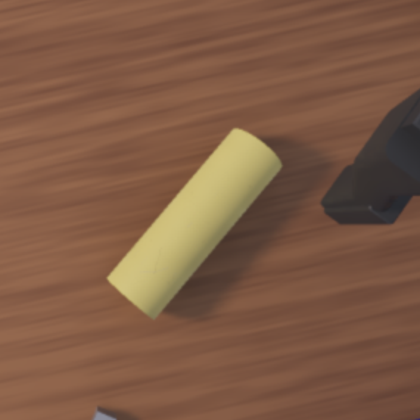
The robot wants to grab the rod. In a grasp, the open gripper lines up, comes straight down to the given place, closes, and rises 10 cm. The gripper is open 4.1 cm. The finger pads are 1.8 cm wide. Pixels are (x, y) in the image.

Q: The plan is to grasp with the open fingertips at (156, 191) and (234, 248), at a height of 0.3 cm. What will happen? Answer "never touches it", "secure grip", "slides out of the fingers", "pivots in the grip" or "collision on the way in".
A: secure grip
